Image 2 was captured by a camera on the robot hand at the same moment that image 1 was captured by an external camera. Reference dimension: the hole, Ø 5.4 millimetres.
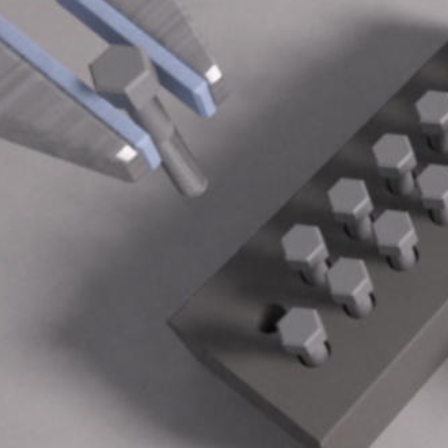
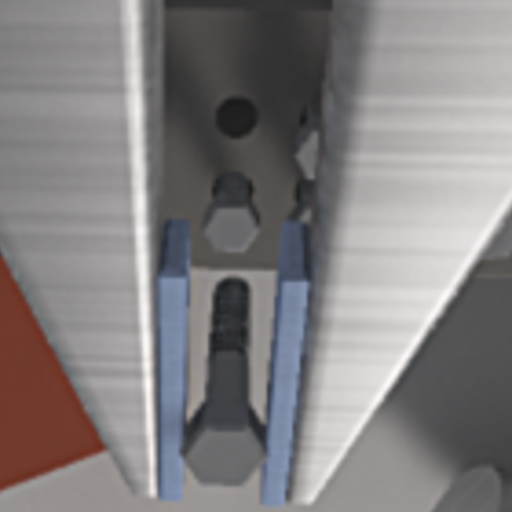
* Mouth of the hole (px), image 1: [270, 318]
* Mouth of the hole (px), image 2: [236, 117]
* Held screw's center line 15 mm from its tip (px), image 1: [154, 124]
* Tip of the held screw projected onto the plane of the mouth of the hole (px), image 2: [241, 119]
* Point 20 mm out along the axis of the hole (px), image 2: [232, 186]
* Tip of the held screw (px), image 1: [192, 184]
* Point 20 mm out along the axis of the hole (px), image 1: [237, 265]
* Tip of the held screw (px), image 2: [232, 293]
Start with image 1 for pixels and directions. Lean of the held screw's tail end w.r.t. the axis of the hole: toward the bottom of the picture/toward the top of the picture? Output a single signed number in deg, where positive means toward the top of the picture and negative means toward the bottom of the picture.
0
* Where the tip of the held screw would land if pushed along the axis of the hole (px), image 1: [274, 316]
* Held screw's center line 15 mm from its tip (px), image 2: [228, 376]
